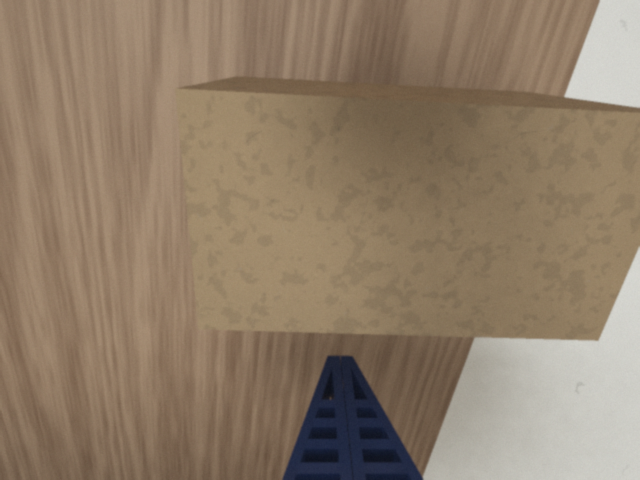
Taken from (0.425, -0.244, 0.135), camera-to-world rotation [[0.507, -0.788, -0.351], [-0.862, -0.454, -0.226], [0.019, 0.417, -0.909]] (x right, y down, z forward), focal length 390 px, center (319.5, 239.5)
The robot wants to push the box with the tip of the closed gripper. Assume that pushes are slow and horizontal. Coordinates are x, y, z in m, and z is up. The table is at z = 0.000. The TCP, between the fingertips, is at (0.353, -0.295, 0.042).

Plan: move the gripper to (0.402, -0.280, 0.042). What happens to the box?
It slides along with almost no turn.

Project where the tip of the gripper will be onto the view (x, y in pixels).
(389, 224)

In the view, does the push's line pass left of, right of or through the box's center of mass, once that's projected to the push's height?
Through it

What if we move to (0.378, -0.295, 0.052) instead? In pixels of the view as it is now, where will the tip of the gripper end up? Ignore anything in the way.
(389, 335)

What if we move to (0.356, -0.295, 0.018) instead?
(339, 315)

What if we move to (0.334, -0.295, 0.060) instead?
(308, 460)

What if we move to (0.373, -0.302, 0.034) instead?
(390, 318)

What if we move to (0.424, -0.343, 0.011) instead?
(557, 221)

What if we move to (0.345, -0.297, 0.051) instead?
(334, 413)
